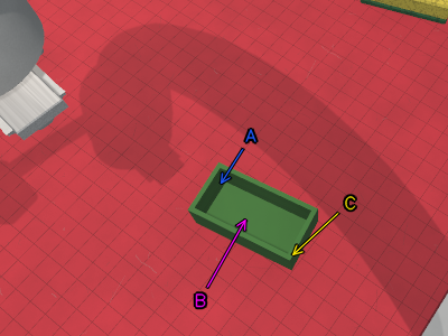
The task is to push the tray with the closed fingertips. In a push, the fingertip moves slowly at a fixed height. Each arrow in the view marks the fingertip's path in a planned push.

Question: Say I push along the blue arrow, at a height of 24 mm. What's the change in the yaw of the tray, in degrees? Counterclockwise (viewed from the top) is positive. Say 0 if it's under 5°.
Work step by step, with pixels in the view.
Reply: The push goes from (242, 149) to (221, 182).
In the view, it goes mostly down.
The center of mass is at (255, 217). Projected to the push's height, it's at (254, 212).
The push's line passes left of the center of mass.
Pushing down, left of the center of mass, turns it counterclockwise.
Answer: 18
